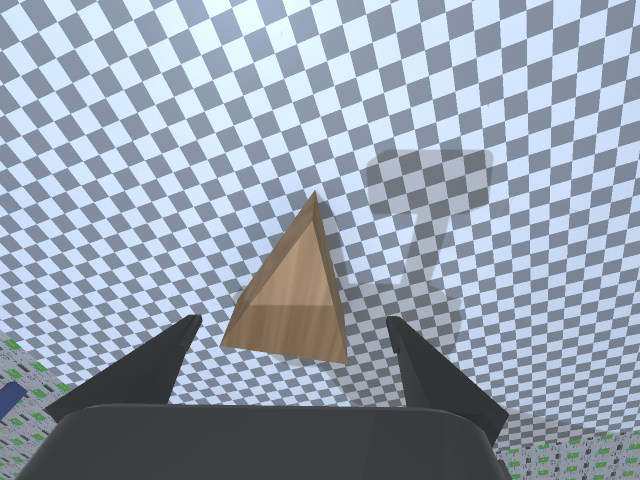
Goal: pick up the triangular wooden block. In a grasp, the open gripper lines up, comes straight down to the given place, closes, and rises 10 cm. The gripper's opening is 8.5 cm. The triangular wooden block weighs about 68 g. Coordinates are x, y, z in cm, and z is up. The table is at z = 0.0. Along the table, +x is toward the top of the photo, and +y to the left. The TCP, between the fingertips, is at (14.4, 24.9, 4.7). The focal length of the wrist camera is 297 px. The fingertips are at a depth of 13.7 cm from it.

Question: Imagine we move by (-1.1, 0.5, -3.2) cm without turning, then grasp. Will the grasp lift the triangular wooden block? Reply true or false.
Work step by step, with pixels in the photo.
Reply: Open fingertips: (218, 291) and (365, 293)
Their height above the table: 1.5 cm
Way in: clear.
The fingers overlap it by 2.3 cm from their tips.
Width at the pads: 5.2 cm
Once gripped, the pads press on it about 25° from head-on.
Weight: about 68 g
Center of mass: (295, 293), 0.4 cm horizontally from the middle of where it's gripped
The pads can hold that.
Answer: true

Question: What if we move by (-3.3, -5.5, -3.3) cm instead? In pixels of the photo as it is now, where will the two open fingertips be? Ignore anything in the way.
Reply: (321, 320) and (461, 322)

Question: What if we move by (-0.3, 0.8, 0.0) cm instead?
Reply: (187, 322) and (368, 324)
